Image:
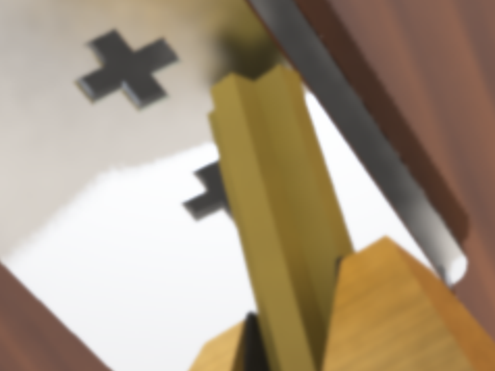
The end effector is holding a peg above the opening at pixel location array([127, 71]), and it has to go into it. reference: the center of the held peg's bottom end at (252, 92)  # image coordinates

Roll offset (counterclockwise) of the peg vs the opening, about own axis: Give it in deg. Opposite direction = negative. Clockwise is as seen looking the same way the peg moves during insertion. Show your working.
Across its leading end, its midline runs from (216, 116) to (288, 67)
Matched to the opening, that would run from (209, 112) to (295, 71)
So it's rolled about 15° counterclockwise
=> 15
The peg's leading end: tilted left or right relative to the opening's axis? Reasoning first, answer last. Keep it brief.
Leading end at (252, 92)
20 mm back along its center line: (301, 265)
If it were straight, that would be at (266, 233)
The difference has a component of 37.4 px right
At about 10.38 px/mm, that's 37.4 / 10.38 = 3.6 mm
Its back end leans asin(3.6 / 20) = 10° that way, so its leading end points left
=> Left
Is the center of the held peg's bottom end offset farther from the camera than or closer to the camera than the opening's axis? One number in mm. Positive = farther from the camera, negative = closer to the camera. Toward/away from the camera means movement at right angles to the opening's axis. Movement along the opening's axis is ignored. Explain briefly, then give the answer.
Leading end at (252, 92), opening at (127, 71)
Gap along the axis ≈ 2.1 mm
Pushed straight in, it lands at (250, 79)
Its miss has a component of 14.4 px farther from the camera
Scale that way ≈ 7.1 px/mm
Offset = 14.4 / 7.1 = 2.0 mm
=> 2.0
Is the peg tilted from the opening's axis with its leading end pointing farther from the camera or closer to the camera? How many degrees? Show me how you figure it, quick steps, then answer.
Leading end at (252, 92)
20 mm back along its center line: (301, 265)
If it were straight, that would be at (266, 233)
The difference has a component of 45.5 px farther from the camera
At about 7.3 px/mm, that's 45.5 / 7.3 = 6.2 mm
Its back end leans asin(6.2 / 20) = 18° that way, so its leading end points closer to the camera
=> Closer, 18°
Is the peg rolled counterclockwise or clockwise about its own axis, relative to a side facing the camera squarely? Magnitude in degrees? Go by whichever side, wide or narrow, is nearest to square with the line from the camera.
Counterclockwise, 32°
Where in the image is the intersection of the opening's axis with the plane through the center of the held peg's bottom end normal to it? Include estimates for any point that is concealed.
(127, 84)
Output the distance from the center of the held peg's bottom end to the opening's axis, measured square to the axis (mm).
13.6 mm
